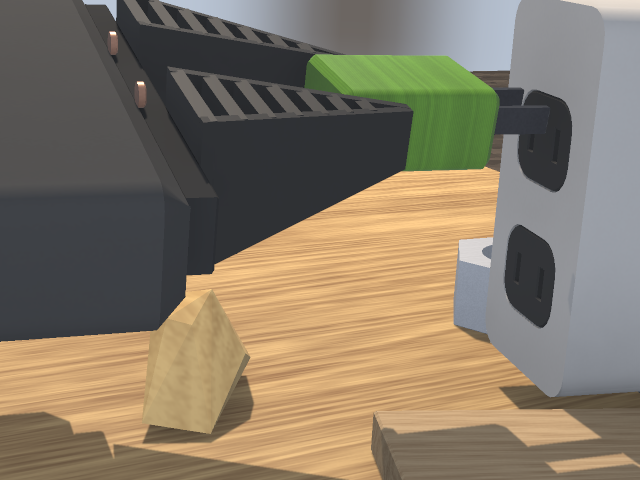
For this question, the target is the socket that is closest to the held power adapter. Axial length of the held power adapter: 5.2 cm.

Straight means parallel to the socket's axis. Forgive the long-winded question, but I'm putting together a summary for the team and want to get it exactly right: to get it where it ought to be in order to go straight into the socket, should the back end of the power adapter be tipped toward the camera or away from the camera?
Away
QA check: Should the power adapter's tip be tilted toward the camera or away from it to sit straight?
The tip should be tilted 4° toward the camera.
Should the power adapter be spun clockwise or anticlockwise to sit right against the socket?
anticlockwise
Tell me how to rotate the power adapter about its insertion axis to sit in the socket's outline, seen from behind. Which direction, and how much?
Counterclockwise, 9 degrees
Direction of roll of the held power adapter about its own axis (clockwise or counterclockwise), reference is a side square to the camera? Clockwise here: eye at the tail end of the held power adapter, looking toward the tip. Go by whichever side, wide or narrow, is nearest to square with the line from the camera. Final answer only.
Clockwise
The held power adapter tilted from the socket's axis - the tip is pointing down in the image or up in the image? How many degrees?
Up, 1°
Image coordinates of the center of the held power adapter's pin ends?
[534, 110]
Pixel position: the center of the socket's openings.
[543, 140]
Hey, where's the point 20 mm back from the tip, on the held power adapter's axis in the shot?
[456, 111]
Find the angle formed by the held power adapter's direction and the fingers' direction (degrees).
0°
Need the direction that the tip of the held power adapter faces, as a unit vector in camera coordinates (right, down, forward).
[0.95, -0.05, 0.32]
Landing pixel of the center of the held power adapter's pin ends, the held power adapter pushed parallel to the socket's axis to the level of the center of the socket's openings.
[546, 110]
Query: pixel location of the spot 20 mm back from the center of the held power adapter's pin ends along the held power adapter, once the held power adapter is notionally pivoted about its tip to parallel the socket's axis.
[453, 109]
